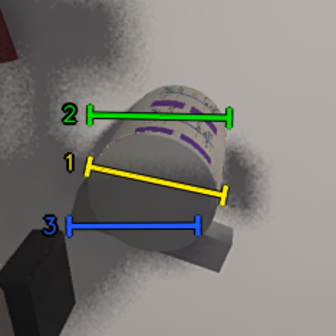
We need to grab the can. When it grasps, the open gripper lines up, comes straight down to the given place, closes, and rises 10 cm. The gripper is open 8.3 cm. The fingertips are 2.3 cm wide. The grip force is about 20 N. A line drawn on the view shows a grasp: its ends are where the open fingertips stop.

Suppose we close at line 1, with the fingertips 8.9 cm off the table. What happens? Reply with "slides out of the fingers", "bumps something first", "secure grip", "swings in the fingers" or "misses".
secure grip
